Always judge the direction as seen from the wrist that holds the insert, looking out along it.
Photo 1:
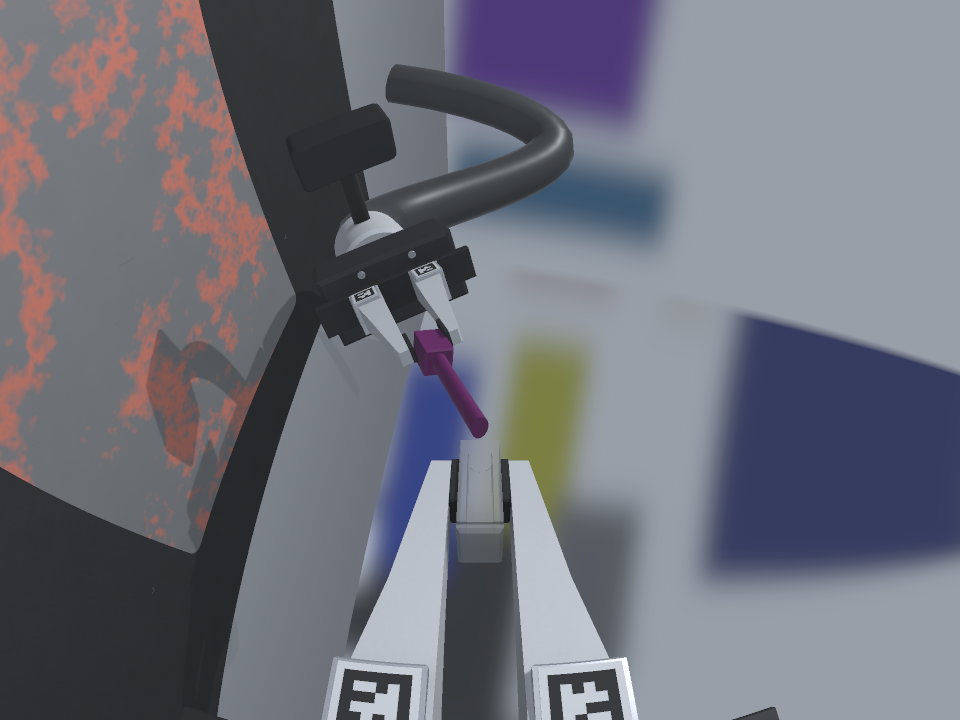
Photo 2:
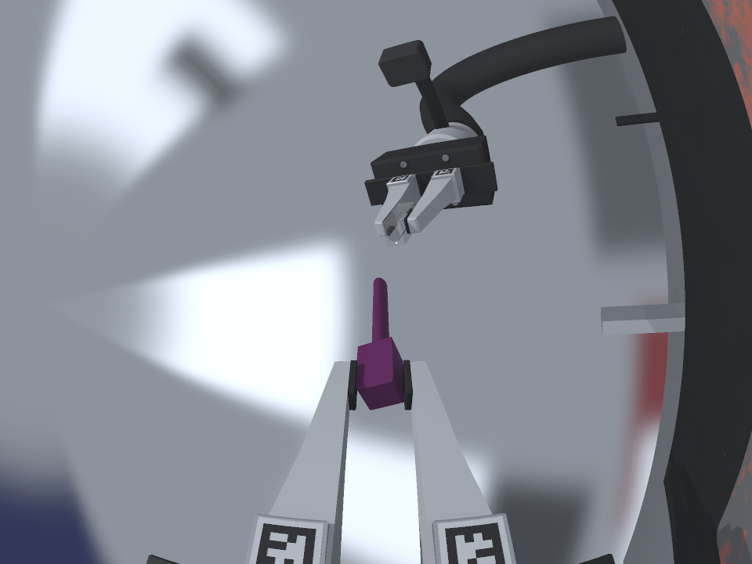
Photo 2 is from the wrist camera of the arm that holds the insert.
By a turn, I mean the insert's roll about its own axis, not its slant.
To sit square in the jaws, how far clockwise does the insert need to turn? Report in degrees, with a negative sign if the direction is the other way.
20
